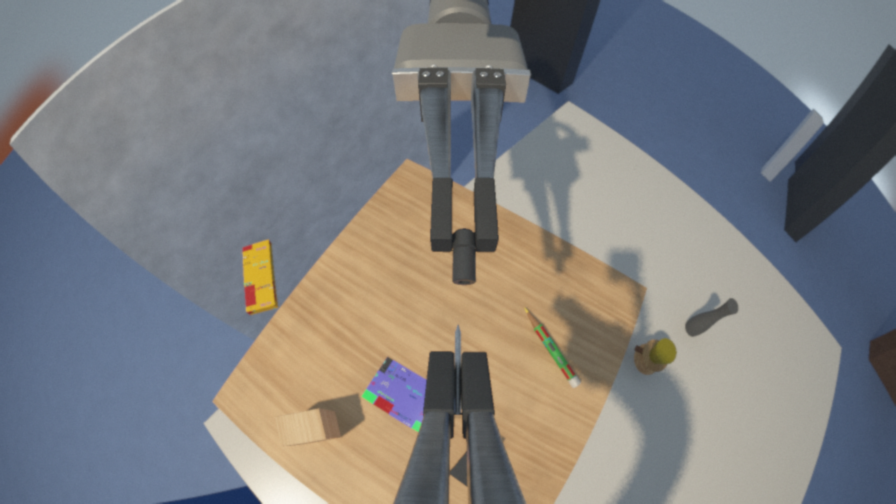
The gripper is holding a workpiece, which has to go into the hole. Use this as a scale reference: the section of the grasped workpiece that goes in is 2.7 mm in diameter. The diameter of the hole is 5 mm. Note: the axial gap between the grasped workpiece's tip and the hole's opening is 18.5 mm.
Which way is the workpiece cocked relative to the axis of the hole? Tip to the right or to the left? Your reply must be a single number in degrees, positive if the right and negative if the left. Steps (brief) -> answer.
Tip at (458, 324)
30 mm back along its center line: (457, 392)
If it were straight, that would be at (457, 396)
The difference has a component of 0.4 px to the right
At about 2.56 px/mm, that's 0.4 / 2.56 = 0.2 mm
Its back end leans asin(0.2 / 30) = 0° that way
Answer: 0
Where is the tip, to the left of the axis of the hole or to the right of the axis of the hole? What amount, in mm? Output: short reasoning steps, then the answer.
Tip at (458, 324), hole at (464, 282)
Gap along the axis ≈ 18.5 mm
Pushed straight in, it lands at (458, 281)
Its miss has a component of 6.1 px to the left
Scale that way ≈ 2.31 px/mm
Offset = 6.1 / 2.31 = 2.6 mm
Answer: 2.6 mm left
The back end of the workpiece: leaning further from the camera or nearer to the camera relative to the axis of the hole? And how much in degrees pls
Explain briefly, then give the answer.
If it were straight, the workpiece would be seen about 82° from end-on
It's seen about 61° from end-on
Its back end leans 82 - 61 = 21° nearer to the camera, so its tip points further from the camera
Answer: 21° nearer
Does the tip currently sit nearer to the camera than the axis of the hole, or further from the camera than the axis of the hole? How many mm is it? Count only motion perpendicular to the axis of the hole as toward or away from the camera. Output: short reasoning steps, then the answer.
Tip at (458, 324), hole at (464, 282)
Gap along the axis ≈ 18.5 mm
Pushed straight in, it lands at (458, 281)
Its miss has a component of 0.7 px nearer to the camera
Scale that way ≈ 0.6 px/mm
Offset = 0.7 / 0.6 = 1.2 mm
Answer: 1.2 mm nearer
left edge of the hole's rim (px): (458, 282)
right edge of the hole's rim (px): (470, 282)
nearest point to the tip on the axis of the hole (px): (464, 324)
